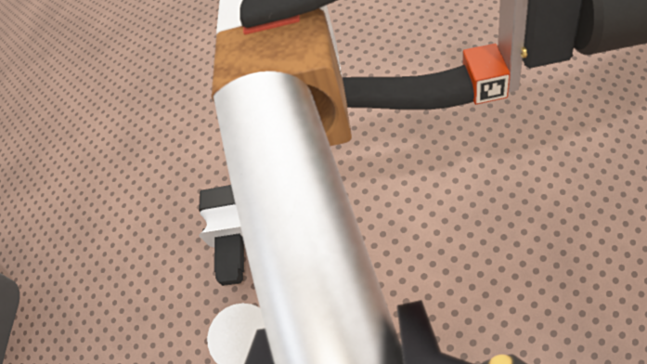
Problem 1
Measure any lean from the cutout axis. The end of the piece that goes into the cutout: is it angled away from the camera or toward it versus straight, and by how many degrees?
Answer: Toward the camera, 2.4°
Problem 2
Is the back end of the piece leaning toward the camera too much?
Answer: No
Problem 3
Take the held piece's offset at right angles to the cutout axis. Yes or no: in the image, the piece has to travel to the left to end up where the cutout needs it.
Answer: No
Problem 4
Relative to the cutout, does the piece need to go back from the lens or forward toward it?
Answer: Back from the lens, 14.1 mm.
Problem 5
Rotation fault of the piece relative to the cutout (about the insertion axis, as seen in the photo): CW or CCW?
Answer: CCW
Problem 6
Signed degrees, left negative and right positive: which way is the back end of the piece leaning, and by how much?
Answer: +10.9°
